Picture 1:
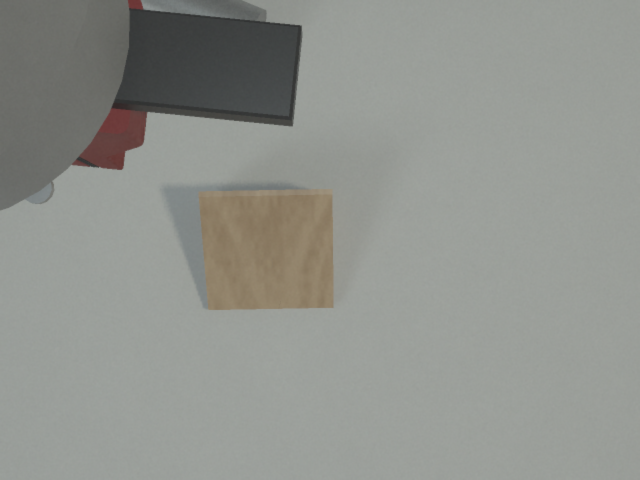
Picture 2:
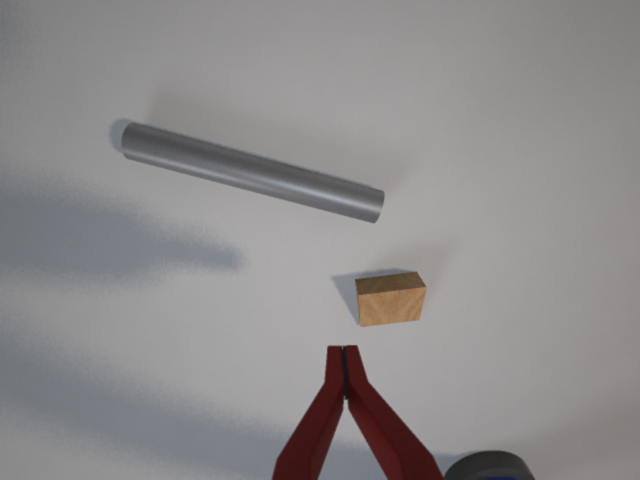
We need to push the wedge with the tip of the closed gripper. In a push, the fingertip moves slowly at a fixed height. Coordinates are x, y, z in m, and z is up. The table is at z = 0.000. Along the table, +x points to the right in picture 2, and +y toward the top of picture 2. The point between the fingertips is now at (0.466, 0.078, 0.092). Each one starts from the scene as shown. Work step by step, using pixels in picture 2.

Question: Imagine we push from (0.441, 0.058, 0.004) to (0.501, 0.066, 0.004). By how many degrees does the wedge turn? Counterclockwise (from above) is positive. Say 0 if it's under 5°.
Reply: Center of mass: (389, 298)
Path: (301, 299) to (378, 289)
Looking along the push, its line passes 0.007 m left of the center of mass.
Pushing on the left turns it clockwise.
Answer: -15

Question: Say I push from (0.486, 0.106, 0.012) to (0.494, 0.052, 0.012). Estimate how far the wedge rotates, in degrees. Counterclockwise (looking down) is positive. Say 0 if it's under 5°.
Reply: Center of mass: (389, 298)
Path: (363, 246) to (369, 311)
Looking along the push, its line passes 0.016 m right of the center of mass.
Pushing on the right turns it counterclockwise.
Answer: 48

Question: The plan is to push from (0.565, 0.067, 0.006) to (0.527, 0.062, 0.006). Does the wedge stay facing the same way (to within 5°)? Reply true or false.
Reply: Center of mass: (389, 298)
Path: (461, 289) to (411, 295)
Looking along the push, its line passes 0.001 m left of the center of mass.
That leaves almost no lever to turn it.
Answer: true

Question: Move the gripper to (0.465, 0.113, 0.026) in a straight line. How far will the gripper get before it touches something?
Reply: Path of the gripper's tip: (342, 359) to (333, 244)
Height above the table: 0.092 m to 0.026 m
Nothing is in the way.
Answer: All the way

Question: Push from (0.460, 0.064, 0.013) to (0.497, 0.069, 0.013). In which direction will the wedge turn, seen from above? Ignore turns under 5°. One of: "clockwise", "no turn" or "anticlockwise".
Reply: Center of mass: (389, 298)
Path: (326, 298) to (375, 292)
Looking along the push, its line passes 0.010 m left of the center of mass.
Pushing on the left turns it clockwise.
Answer: clockwise

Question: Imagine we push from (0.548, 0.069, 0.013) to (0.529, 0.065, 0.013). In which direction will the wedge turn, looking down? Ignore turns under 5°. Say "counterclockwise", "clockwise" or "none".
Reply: Center of mass: (389, 298)
Path: (443, 291) to (418, 296)
The line of the push goes through the center of mass.
That leaves almost no lever to turn it.
Answer: none
